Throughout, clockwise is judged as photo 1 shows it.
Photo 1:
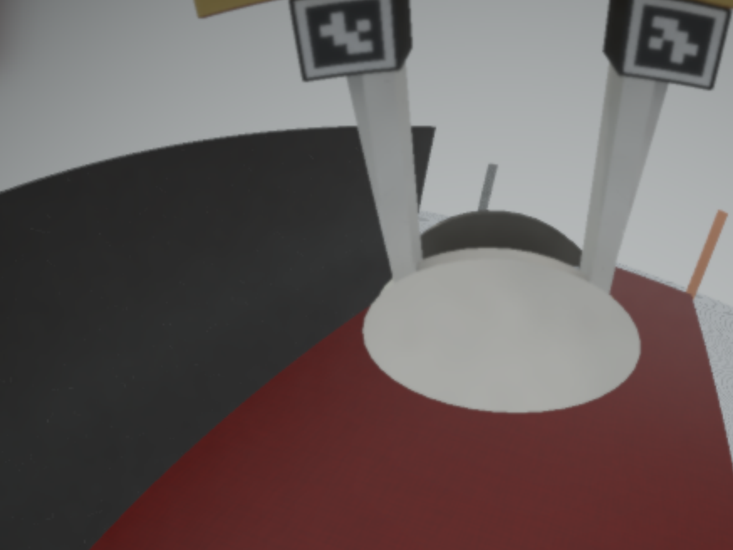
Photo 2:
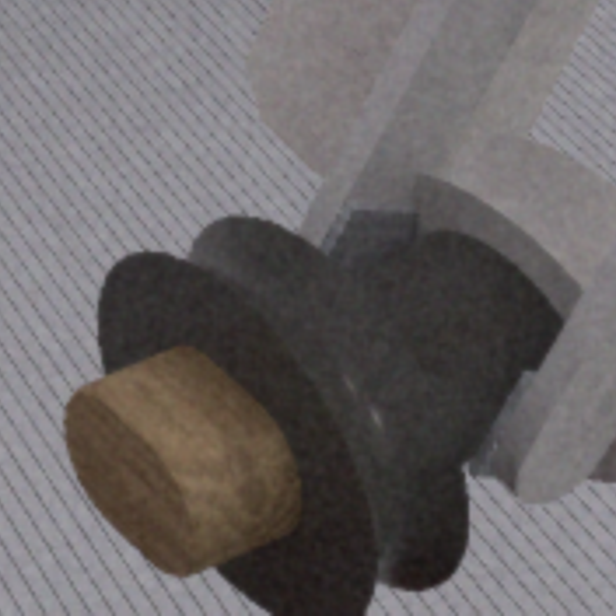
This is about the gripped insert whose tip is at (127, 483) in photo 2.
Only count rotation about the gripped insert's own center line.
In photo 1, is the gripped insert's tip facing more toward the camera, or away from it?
away

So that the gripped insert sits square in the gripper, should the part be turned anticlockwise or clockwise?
anticlockwise
